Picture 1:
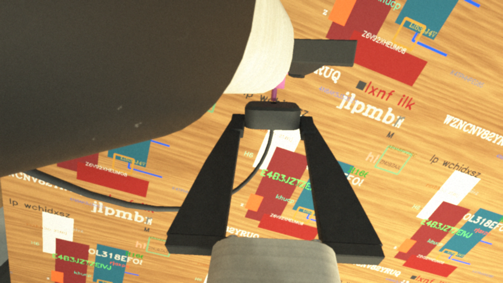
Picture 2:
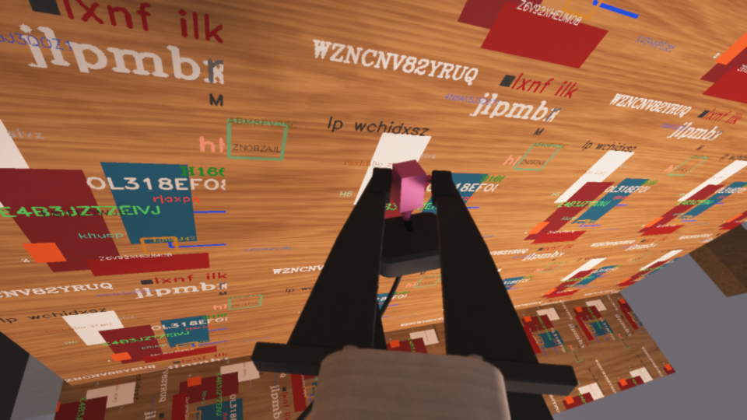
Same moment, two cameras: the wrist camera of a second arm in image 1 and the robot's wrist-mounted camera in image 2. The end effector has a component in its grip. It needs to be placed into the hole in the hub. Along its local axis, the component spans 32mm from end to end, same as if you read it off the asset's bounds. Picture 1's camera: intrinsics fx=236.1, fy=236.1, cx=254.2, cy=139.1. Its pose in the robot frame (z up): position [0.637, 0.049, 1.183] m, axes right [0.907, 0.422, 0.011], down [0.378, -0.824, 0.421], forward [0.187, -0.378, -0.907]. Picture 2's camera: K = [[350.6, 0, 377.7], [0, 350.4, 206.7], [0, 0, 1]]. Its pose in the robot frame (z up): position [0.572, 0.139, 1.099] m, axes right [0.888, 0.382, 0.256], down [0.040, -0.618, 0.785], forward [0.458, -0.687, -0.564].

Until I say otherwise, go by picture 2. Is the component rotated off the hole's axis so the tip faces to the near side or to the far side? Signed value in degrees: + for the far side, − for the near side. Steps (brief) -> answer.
If it were straight, the component would be seen about 40° from end-on
It's seen about 47° from end-on
Its rear end leans 47 - 40 = 7° to the far side, so its tip points to the near side
=> -7

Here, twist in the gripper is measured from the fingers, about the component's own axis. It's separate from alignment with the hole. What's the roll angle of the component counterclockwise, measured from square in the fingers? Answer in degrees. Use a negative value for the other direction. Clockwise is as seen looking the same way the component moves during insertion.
24

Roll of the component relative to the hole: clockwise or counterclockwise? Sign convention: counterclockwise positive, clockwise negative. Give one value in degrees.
8

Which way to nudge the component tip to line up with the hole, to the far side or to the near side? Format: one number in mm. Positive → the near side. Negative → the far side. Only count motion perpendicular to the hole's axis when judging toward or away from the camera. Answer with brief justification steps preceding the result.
Picture 2: tip at (405, 216), hole at (408, 225)
Picture 1: tip at (273, 100), hole at (273, 102)
Let g be the gap along the axis, d the offset away from picture 2's camera, and s the offset to the right in picture 2
s ≈ -2.0 mm
In picture 2 it looks 5.0 mm out along the axis: 0.62 g + 0.78 d + 0.01 s = 5.0
In picture 1 it looks 1.6 mm out along the axis: 0.98 g + 0.17 d - 0.04 s = 1.6
Solving: g = 0.5 mm, d = 6.0 mm
=> 6.0
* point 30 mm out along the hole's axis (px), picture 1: (275, 62)
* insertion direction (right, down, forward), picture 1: [-0.02, 0.95, 0.32]
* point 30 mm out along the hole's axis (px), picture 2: (410, 186)
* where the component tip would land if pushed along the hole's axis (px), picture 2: (405, 216)
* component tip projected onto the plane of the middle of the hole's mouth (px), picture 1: (273, 101)
